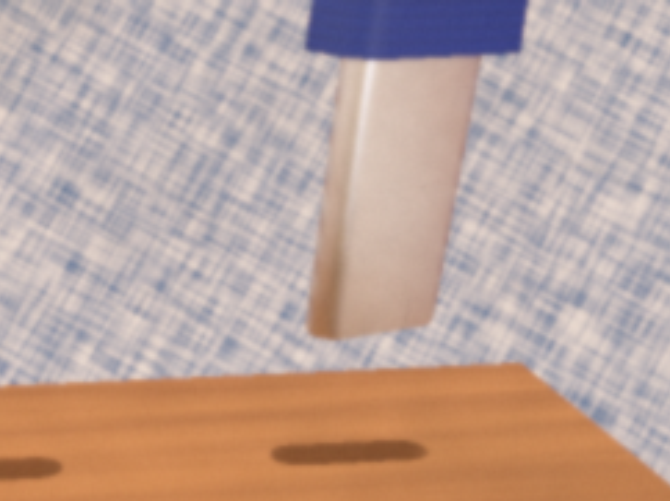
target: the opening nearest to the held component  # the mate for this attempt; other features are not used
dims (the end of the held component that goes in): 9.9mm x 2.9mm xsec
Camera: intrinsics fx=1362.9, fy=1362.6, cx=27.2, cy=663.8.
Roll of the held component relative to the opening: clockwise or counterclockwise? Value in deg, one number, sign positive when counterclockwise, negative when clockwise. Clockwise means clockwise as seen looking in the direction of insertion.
24.8
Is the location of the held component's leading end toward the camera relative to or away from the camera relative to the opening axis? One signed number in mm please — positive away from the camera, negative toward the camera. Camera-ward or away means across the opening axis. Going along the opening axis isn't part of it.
1
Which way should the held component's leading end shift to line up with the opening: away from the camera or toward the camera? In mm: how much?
toward, 1 mm
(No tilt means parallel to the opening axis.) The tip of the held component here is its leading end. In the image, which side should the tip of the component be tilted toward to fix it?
Right
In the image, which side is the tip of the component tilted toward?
Left
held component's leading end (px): (369, 326)
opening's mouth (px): (348, 452)
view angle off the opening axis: 68.4°
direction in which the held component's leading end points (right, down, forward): [-0.03, 0.86, 0.51]
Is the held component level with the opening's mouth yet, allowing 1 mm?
no
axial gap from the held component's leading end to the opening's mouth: 8 mm
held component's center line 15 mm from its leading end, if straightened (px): (397, 75)
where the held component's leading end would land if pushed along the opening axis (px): (355, 448)
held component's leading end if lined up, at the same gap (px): (362, 329)
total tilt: 2.6°
